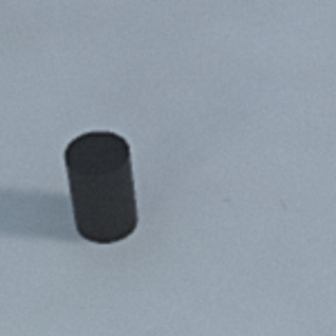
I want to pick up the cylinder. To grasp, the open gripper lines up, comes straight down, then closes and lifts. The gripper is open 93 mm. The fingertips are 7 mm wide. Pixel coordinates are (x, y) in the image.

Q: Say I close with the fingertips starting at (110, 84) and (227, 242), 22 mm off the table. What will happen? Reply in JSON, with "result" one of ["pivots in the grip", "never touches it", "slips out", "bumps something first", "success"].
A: {"result": "never touches it"}
